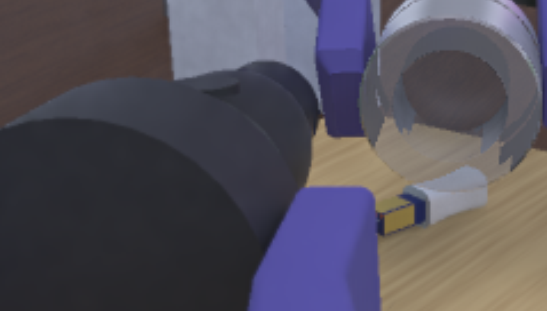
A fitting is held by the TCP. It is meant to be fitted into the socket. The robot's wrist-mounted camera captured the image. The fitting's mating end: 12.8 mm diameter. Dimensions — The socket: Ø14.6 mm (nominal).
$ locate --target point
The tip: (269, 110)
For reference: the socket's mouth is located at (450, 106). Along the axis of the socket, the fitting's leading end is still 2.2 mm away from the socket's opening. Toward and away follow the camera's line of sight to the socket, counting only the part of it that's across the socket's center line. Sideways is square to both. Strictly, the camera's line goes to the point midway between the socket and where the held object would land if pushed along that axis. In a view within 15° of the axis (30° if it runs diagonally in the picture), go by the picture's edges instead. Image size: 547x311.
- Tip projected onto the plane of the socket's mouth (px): (273, 105)
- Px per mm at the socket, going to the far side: 7.7
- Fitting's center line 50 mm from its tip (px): (152, 233)
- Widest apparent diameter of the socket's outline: 116 px
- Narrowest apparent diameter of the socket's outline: 111 px
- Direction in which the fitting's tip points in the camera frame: [0.05, -0.30, 0.95]
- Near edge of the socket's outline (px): (474, 55)
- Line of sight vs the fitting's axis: 17.1 deg
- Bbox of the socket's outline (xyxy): [392, 50, 507, 161]
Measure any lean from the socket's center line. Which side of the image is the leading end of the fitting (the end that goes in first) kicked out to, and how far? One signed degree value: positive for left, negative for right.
-1.9°
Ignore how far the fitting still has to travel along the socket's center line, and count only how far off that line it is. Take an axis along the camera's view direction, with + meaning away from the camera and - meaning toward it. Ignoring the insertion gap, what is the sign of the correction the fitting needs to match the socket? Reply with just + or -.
-
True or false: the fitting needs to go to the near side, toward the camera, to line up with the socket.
True
